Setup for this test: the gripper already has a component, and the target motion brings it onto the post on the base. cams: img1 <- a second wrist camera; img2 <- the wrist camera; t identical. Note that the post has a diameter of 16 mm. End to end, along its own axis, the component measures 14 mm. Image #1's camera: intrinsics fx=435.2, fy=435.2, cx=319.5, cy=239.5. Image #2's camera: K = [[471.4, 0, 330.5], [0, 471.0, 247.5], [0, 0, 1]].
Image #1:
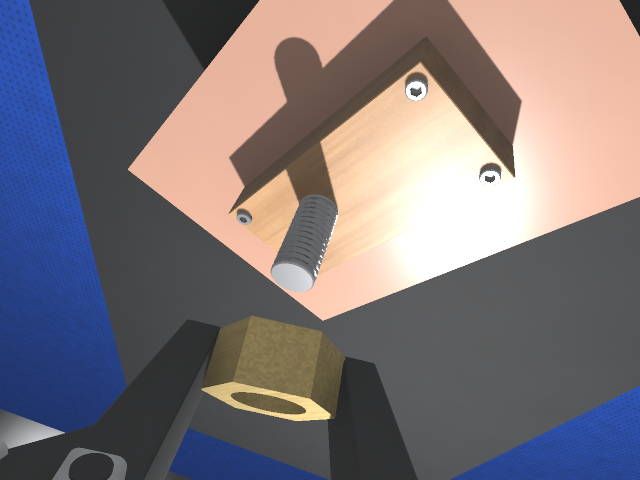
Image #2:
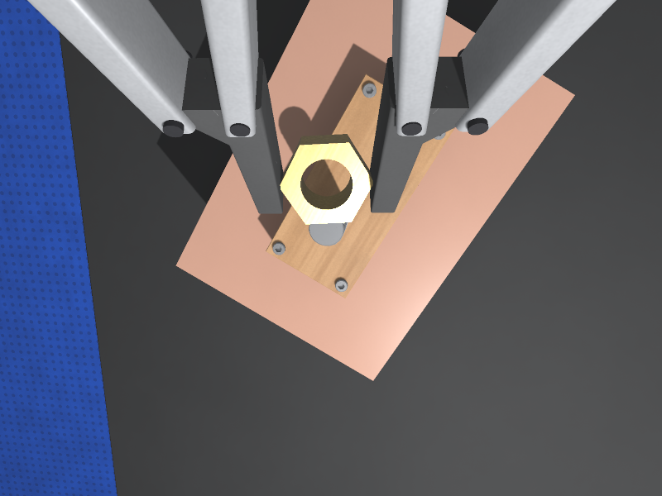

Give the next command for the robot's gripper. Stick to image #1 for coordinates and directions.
Swing the component's tail end 7° left and 10° toward the camera, pivoting on its leading end. Move the component 4 mm left and 28 mm away from the camera. Then push it straight on.
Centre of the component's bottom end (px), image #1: [282, 342]
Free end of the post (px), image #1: [291, 278]
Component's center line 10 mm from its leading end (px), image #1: [272, 386]
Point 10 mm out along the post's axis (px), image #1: [282, 301]
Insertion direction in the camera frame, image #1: [0.25, -0.69, 0.67]
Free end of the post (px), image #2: [326, 228]
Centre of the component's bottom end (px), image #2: [326, 173]
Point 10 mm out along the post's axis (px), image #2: [323, 234]
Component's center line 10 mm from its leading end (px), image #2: [326, 181]
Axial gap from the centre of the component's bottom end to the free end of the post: 38 mm
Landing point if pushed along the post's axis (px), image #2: [337, 163]
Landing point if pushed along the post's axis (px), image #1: [324, 228]
